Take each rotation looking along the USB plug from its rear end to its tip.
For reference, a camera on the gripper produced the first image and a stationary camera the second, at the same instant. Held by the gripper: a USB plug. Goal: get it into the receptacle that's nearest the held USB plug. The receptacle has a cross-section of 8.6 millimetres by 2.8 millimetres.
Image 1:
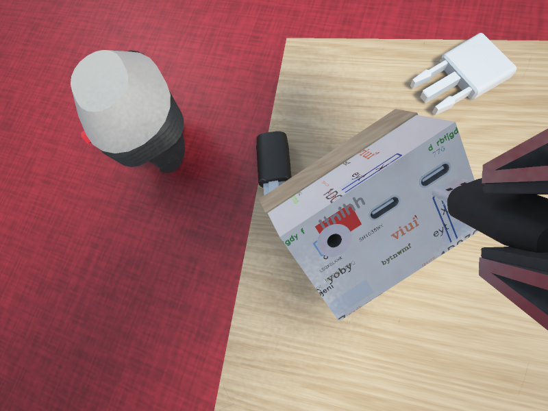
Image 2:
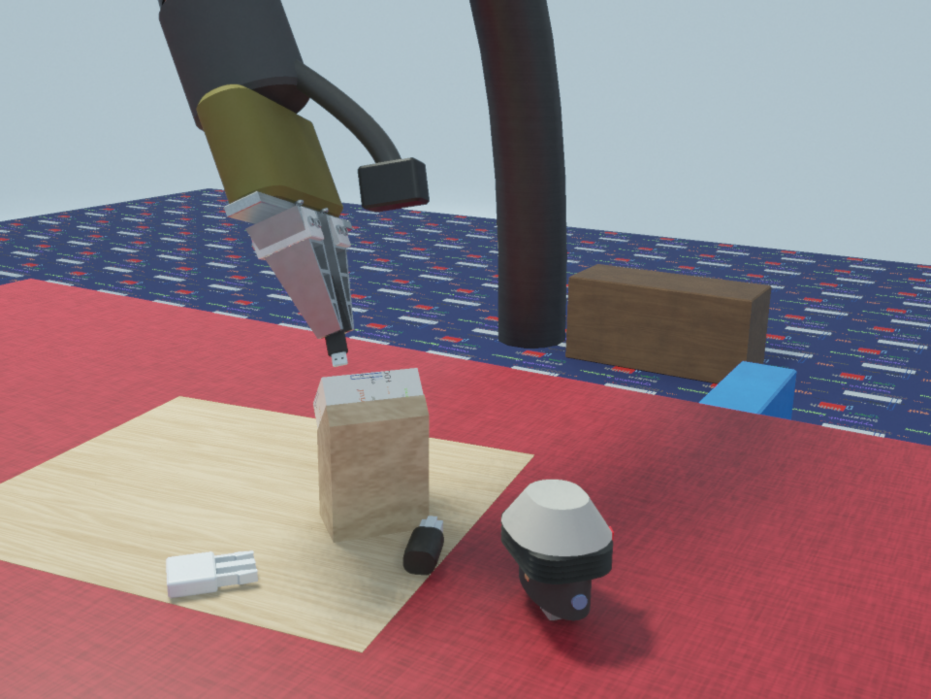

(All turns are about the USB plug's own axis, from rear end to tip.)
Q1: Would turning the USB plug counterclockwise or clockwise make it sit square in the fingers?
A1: clockwise
